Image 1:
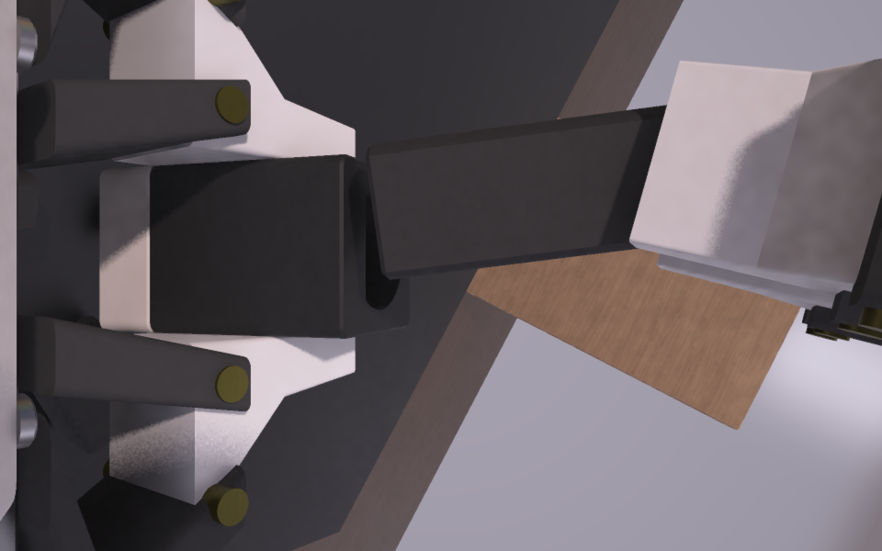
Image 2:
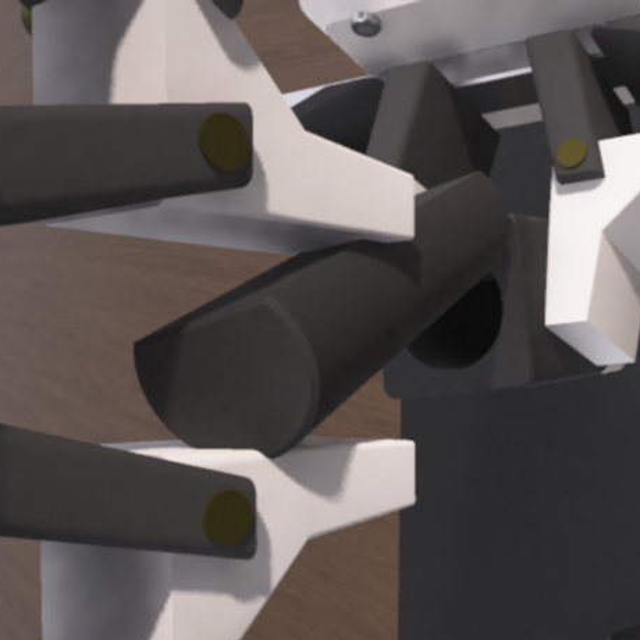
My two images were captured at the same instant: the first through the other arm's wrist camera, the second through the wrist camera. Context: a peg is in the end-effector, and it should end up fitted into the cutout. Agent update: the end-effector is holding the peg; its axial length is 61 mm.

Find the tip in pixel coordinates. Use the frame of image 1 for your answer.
[377, 212]
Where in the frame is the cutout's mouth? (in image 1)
[380, 249]
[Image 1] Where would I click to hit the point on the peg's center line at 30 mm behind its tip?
[614, 182]
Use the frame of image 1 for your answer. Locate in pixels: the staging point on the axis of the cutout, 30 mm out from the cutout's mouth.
[591, 246]
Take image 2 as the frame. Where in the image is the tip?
[448, 221]
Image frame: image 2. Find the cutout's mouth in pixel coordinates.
[446, 308]
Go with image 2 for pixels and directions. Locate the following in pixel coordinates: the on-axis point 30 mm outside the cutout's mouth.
[323, 311]
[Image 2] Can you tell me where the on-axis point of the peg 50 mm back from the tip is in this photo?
[281, 333]
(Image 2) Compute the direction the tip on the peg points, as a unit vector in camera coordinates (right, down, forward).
[0.22, -0.37, 0.90]
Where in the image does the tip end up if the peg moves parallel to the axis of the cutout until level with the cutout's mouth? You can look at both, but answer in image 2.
[464, 223]
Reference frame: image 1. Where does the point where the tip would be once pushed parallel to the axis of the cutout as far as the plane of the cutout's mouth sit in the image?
[344, 213]
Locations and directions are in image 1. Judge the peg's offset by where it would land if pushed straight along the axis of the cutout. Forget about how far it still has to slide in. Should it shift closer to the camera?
No
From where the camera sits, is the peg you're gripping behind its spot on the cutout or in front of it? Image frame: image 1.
In front
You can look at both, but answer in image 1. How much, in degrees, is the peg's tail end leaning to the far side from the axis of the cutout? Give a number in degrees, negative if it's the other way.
17.1
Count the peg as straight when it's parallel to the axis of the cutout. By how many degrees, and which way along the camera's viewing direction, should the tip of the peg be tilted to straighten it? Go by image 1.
17.1° away from the camera
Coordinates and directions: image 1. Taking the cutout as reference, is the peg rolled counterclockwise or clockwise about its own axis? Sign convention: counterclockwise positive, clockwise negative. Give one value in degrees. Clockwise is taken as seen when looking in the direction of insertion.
10.0
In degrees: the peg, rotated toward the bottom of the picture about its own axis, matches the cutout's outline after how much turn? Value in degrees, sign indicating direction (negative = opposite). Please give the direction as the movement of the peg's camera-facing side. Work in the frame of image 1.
-10.0
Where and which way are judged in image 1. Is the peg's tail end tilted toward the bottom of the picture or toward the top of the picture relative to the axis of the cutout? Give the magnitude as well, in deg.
up, 6.0 degrees
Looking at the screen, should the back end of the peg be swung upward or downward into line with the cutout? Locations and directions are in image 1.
downward
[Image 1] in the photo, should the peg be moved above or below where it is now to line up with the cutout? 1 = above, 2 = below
2
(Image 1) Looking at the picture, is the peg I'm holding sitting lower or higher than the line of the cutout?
higher
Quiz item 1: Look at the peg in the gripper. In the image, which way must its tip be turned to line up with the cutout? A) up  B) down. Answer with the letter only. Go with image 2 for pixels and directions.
B
